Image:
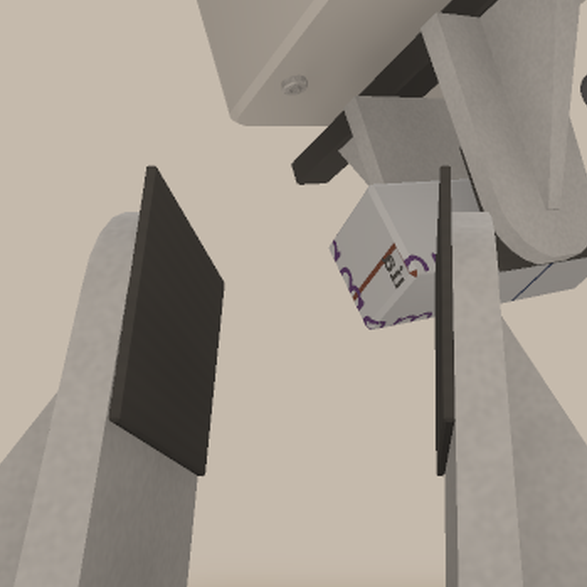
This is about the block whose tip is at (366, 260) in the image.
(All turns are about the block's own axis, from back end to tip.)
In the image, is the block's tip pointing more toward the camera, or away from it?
Toward
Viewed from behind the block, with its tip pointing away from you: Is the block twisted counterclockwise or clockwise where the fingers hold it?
Clockwise
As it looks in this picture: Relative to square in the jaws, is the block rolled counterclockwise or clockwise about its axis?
Counterclockwise
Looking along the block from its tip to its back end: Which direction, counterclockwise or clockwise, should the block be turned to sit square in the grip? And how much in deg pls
Clockwise, 15°
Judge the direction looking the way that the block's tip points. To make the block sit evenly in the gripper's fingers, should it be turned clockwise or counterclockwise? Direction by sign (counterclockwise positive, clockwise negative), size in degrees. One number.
15
